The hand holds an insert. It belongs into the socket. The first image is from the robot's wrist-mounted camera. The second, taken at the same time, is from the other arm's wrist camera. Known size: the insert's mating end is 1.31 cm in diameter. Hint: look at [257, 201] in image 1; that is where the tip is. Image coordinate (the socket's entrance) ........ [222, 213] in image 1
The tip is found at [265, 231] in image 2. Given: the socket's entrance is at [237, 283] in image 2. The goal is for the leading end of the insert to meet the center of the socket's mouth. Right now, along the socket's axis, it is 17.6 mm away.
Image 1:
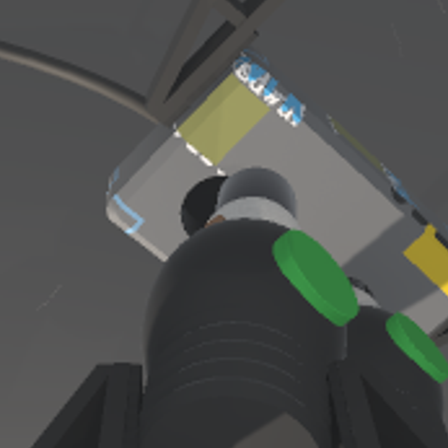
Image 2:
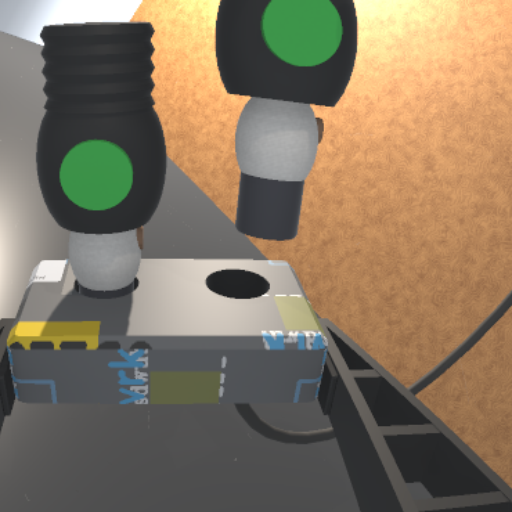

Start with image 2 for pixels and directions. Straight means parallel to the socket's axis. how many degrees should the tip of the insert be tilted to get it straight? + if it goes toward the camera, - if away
-7°
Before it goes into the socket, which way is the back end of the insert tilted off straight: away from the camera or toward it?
The back end is tilted 7° away from the camera.
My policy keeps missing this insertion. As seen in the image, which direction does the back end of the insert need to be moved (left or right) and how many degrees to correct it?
Left, 2 degrees
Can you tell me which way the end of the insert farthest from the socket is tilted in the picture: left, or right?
Right
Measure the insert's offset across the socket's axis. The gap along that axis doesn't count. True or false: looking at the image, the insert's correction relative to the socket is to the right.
False
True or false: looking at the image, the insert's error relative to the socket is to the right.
True
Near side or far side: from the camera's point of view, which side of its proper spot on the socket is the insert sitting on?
Near side
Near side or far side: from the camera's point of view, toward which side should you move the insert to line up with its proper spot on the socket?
Far side
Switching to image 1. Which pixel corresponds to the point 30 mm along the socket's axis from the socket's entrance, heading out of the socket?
[233, 288]
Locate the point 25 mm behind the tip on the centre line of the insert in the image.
[250, 274]
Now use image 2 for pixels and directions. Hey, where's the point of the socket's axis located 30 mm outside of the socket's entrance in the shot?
[246, 160]
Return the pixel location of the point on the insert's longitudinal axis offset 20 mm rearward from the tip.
[277, 136]
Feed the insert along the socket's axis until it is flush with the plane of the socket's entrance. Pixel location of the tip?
[258, 305]
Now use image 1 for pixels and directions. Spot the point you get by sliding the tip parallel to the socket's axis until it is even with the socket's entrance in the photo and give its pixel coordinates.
[248, 163]
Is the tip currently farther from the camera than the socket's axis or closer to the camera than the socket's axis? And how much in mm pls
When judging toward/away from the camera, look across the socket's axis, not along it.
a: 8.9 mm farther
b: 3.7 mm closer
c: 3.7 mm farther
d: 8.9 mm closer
d
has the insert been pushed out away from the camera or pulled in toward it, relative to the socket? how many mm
pulled in toward the camera, 8.9 mm
